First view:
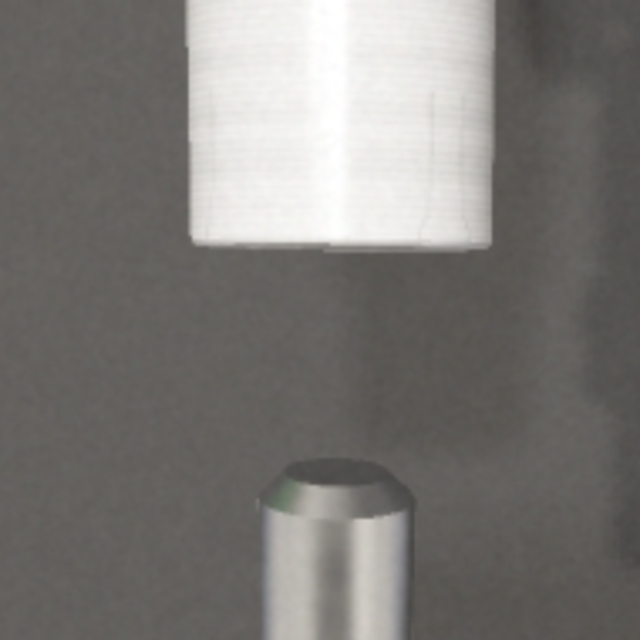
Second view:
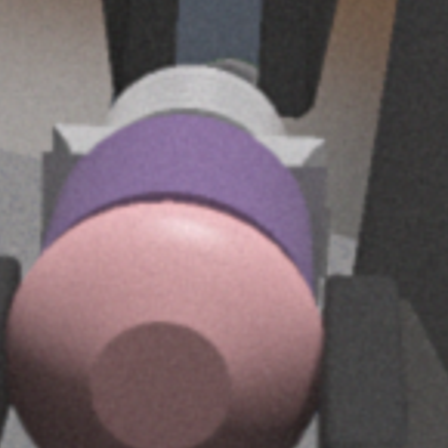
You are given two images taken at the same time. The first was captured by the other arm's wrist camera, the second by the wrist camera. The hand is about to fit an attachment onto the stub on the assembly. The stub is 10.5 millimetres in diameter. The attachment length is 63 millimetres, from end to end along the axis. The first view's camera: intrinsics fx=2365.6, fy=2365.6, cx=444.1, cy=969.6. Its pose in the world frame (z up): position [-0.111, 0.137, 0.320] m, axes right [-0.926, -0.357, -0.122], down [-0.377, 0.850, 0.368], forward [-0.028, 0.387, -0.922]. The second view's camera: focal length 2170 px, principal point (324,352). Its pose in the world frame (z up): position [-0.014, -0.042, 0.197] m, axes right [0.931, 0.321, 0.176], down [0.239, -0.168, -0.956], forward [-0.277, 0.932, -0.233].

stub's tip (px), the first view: (337,472)
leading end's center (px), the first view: (341,247)
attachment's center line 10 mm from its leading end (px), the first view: (341,82)
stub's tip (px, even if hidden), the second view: (201,134)
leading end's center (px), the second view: (193,160)
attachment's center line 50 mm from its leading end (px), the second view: (169,326)
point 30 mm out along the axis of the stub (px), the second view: (187,150)
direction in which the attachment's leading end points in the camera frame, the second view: [-0.02, -0.34, 0.94]
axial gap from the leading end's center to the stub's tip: 14.2 mm
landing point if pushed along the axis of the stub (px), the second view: (200,151)
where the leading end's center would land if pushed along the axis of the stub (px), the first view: (339,465)

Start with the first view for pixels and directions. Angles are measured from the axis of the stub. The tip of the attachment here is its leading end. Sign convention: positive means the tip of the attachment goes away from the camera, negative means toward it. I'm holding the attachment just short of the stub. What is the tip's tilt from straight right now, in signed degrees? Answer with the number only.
-12

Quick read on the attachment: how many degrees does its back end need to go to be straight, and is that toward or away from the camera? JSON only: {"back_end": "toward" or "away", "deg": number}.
{"back_end": "toward", "deg": 12}

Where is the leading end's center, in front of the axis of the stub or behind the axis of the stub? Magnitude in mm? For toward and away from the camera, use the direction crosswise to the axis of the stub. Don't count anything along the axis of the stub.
behind, 1.8 mm

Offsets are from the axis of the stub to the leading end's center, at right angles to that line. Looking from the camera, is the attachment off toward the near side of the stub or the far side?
Far side
